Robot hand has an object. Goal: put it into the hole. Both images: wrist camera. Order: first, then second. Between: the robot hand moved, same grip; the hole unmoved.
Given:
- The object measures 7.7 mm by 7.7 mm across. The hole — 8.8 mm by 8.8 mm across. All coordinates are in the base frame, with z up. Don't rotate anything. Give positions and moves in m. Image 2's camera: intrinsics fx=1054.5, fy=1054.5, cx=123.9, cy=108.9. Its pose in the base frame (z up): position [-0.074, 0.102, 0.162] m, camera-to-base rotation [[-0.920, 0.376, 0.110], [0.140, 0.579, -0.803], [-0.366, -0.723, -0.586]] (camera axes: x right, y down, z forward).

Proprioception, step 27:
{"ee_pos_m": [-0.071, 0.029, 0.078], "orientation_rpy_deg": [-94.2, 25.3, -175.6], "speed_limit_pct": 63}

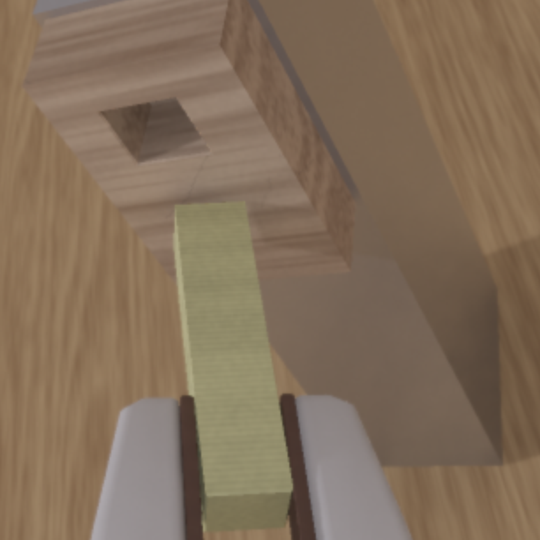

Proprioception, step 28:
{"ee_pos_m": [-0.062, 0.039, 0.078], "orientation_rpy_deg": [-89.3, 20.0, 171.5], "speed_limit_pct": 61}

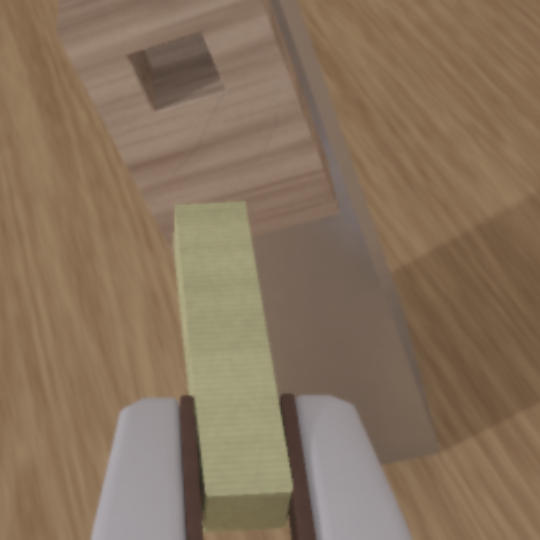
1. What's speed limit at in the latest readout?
61%

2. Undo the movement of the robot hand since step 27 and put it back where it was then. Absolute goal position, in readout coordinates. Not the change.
[-0.071, 0.029, 0.078]

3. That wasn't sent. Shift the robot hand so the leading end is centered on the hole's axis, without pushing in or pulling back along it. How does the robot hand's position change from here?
[-0.001, 0.000, 0.012]
